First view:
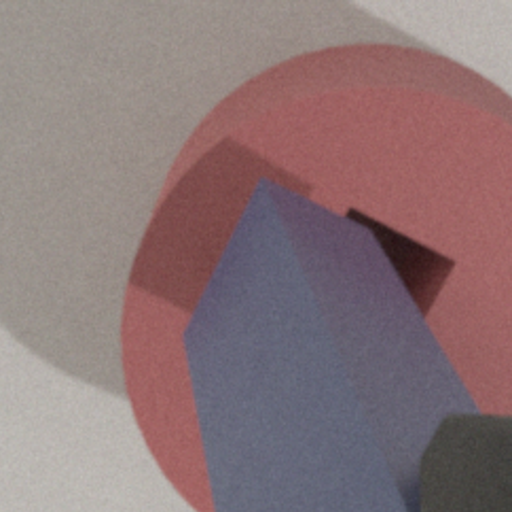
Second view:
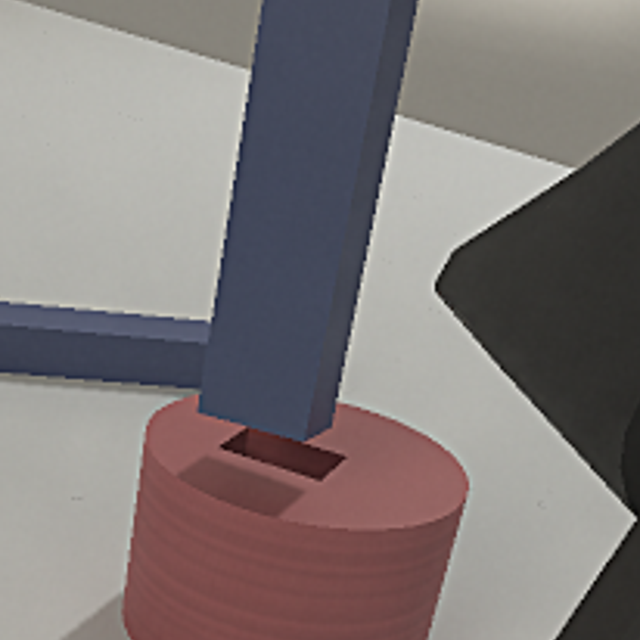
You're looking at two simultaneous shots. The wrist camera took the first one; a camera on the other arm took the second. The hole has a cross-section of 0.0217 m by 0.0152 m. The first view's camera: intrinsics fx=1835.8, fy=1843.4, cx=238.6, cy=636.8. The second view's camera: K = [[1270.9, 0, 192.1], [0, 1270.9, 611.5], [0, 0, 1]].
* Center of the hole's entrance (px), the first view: (362, 310)
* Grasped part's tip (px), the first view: (275, 282)
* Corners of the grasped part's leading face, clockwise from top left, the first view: (261, 175), (369, 229), (288, 384), (182, 334)
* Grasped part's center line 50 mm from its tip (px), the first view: (326, 419)
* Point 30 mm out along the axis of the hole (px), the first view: (367, 380)
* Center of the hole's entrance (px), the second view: (283, 452)
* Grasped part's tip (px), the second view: (265, 420)
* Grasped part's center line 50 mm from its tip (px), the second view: (316, 134)
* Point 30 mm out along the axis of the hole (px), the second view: (312, 303)
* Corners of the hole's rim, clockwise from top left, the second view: (217, 447), (249, 425), (347, 456), (320, 481)
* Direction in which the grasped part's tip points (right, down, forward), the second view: [-0.15, 0.91, 0.40]
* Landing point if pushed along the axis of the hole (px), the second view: (255, 471)
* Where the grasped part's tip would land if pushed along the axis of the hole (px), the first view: (277, 262)
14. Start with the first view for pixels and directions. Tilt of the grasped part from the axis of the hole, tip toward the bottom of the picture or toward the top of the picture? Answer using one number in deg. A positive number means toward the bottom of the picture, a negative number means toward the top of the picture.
-1
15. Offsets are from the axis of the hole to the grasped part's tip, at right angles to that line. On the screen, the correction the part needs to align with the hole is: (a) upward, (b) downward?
(b) downward
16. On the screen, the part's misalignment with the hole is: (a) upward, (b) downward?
(a) upward
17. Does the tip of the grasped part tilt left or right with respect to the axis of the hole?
Left
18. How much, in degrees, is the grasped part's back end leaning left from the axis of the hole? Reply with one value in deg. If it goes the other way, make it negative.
-7
